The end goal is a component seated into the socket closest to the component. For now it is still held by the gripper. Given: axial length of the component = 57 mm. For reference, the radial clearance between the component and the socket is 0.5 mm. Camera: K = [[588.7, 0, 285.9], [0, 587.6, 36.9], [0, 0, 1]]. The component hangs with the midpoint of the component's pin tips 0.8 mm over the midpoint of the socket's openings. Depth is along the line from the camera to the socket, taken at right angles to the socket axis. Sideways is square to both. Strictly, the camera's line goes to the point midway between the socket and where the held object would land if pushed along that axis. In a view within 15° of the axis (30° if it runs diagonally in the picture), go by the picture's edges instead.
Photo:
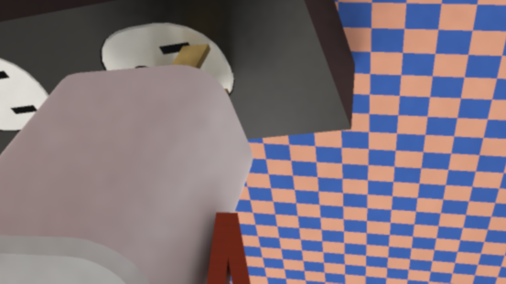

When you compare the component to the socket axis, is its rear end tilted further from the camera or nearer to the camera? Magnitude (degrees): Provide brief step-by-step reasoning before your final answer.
If it were straight, the component would be seen about 48° from end-on
It's seen about 46° from end-on
Its rear end leans 48 - 46 = 2° nearer to the camera, so its tip points further from the camera
So: Nearer, 2°
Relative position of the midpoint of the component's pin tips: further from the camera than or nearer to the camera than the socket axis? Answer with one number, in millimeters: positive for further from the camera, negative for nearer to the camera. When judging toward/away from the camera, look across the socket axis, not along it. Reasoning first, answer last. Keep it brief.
Tip at [187, 70], socket at [167, 71]
Gap along the axis ≈ 0.8 mm
Pushed straight in, it lands at [188, 68]
Its miss has a component of 9.6 px nearer to the camera
Scale that way ≈ 2.89 px/mm
Offset = 9.6 / 2.89 = 3.3 mm
So: -3.3
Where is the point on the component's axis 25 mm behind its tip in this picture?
[141, 151]
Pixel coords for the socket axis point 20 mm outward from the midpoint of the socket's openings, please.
[140, 139]
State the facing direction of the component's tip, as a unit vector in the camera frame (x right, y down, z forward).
[0.23, -0.58, 0.78]
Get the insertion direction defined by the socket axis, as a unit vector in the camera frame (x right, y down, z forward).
[0.13, -0.67, 0.73]
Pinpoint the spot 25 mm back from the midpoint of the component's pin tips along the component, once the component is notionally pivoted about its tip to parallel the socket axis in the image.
[155, 160]
